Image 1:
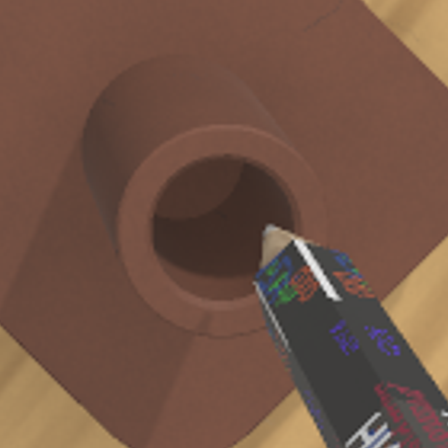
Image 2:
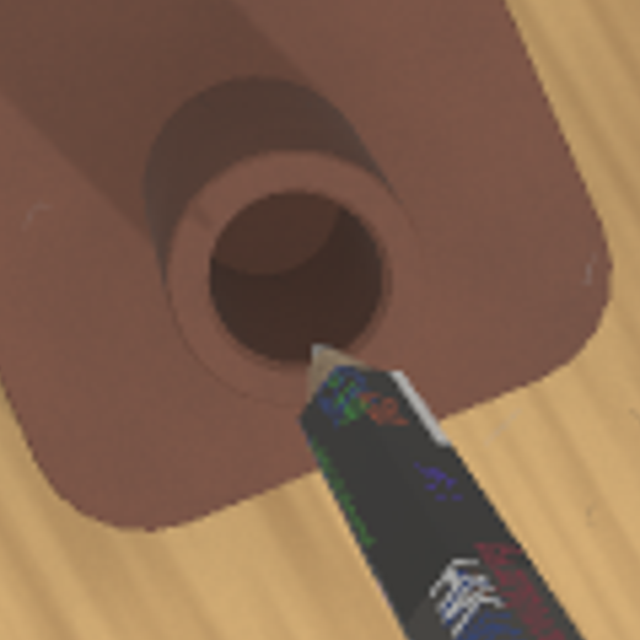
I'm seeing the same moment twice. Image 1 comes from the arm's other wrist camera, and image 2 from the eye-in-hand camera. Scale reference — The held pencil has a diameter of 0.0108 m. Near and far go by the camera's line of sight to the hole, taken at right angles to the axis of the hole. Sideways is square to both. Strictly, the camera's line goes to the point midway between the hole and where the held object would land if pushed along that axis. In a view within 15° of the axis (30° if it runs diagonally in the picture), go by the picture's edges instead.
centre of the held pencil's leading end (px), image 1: [269, 230]
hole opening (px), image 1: [224, 232]
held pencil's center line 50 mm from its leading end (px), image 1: [387, 427]
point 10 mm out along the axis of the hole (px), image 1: [243, 266]
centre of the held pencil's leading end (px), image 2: [318, 350]
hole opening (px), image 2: [296, 279]
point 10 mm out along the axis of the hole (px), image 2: [312, 316]
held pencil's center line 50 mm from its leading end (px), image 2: [460, 590]
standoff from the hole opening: 6.6 mm
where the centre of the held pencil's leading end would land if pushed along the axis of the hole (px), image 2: [308, 325]
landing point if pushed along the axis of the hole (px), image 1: [256, 209]
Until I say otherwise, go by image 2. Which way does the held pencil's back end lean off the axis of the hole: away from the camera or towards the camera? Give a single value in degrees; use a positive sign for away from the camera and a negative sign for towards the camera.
0
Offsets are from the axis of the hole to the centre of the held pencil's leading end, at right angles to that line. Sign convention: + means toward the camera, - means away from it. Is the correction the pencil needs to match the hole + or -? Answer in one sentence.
The correction is +.
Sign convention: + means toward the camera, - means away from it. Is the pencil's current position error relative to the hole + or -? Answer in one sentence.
The error is -.
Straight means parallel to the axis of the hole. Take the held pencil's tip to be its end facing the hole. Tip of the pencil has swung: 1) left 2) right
1
